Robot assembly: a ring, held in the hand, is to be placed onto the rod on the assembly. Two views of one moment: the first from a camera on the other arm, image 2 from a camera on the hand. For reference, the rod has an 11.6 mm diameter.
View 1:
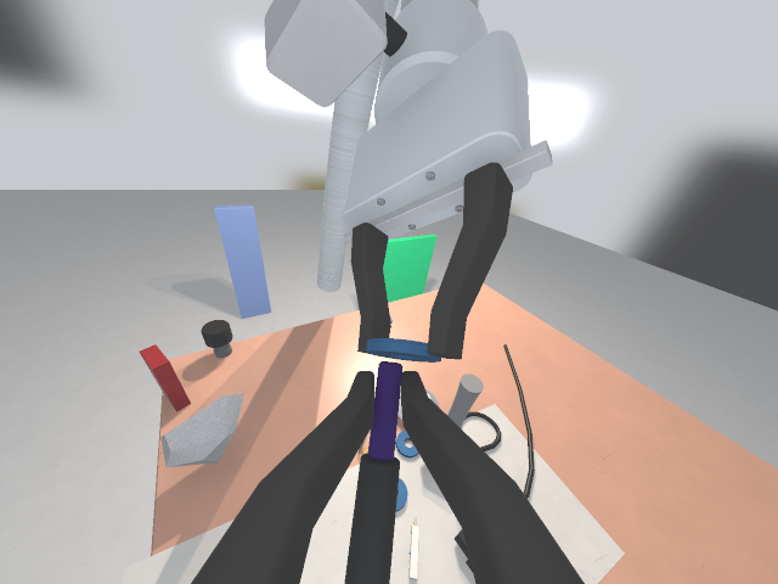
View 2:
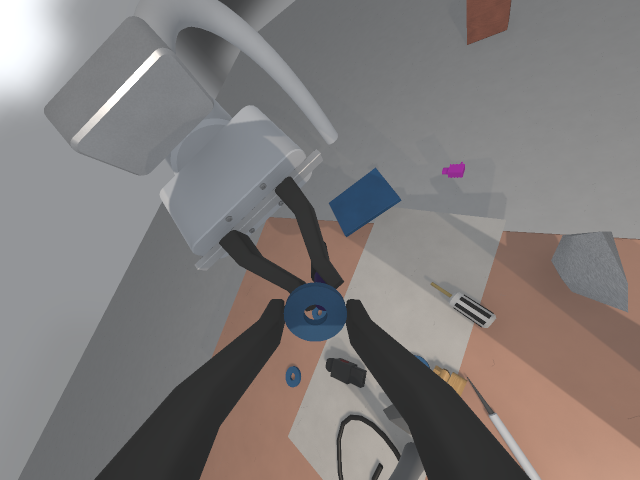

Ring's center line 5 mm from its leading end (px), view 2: (315, 314)
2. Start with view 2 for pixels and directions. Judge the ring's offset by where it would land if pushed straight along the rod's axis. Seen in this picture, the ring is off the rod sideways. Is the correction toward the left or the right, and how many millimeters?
Toward the right, 5.6 mm
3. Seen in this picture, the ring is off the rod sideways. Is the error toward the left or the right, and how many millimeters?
Toward the left, 5.6 mm
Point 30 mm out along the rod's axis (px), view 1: (397, 303)
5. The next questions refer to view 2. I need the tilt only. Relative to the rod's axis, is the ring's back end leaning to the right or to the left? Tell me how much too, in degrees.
1° left
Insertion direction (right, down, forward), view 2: [-0.03, -0.29, 0.96]
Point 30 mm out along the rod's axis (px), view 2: (328, 338)
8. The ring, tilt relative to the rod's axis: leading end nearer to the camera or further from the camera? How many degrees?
0°
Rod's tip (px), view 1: (391, 362)
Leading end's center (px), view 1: (403, 357)
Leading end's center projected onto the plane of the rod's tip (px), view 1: (402, 363)
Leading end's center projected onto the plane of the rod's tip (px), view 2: (315, 306)
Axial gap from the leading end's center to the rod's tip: 3.1 mm
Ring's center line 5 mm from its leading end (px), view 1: (404, 346)
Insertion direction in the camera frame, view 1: [-0.11, 0.95, -0.30]
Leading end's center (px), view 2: (315, 309)
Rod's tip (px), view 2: (324, 303)
